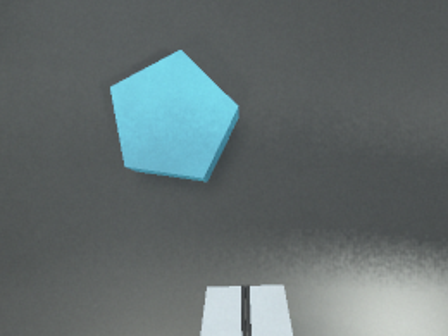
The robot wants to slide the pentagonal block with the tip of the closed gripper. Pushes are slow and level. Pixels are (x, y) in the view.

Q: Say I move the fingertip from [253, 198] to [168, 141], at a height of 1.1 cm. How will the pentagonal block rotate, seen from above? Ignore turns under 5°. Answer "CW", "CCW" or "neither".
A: CW
